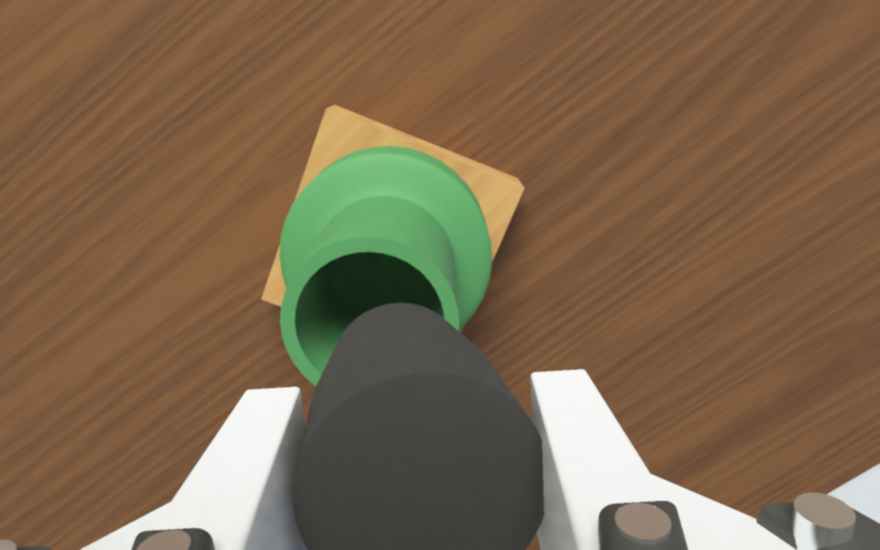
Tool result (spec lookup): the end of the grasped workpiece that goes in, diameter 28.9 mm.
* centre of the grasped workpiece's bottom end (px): (399, 366)
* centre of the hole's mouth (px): (369, 323)
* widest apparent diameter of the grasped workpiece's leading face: 133 px
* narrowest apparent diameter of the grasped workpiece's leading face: 123 px
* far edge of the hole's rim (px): (358, 390)
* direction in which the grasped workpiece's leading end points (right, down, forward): [-0.13, -0.24, 0.96]
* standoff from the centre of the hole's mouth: 16.0 mm
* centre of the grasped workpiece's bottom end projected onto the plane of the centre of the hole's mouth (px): (403, 332)
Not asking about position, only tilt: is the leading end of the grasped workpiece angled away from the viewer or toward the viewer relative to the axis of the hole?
away
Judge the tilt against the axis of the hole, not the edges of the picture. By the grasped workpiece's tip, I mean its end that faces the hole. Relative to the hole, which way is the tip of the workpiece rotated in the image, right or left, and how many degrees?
Left, 7 degrees
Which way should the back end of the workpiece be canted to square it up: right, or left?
It should be canted left.
